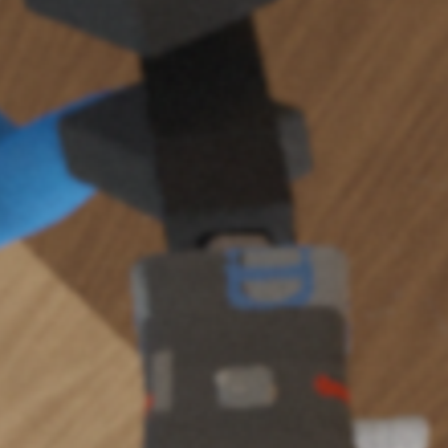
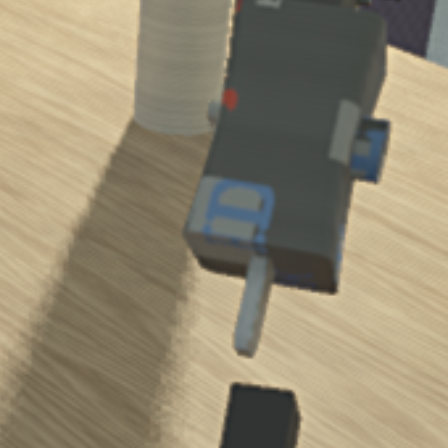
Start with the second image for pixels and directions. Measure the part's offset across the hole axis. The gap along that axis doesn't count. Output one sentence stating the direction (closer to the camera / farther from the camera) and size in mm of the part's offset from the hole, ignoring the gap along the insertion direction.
The part is 0.6 mm farther from the camera.
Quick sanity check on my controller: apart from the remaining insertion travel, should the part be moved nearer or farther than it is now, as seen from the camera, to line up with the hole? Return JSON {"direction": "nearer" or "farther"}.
{"direction": "nearer"}
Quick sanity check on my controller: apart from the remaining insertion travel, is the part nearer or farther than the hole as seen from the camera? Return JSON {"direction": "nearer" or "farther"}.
{"direction": "farther"}
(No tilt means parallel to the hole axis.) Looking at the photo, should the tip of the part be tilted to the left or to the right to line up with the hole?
To the right.
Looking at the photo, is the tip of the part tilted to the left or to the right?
To the left.
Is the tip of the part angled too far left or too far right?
Too far left
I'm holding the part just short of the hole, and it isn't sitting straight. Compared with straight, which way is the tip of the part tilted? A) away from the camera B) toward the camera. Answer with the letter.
A
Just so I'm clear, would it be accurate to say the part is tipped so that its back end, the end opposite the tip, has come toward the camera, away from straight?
Yes
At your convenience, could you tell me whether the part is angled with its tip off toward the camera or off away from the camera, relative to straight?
Away
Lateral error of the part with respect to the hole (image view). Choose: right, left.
Left
